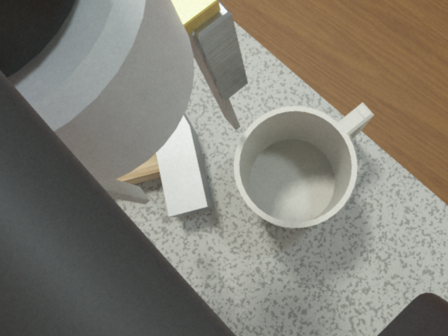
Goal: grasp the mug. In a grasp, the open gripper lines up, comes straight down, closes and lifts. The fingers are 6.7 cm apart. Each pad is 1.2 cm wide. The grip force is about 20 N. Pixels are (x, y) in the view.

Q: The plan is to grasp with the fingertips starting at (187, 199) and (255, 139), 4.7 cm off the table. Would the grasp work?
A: No.
